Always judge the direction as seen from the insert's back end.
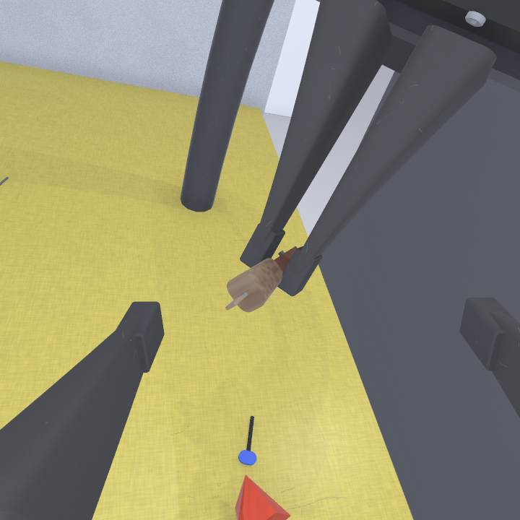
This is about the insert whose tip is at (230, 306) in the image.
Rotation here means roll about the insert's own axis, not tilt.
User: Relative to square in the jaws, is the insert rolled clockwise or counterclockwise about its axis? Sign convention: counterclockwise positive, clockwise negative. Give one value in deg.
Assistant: +27
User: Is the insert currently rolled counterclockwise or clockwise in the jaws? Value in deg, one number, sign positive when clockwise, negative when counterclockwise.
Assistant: -27
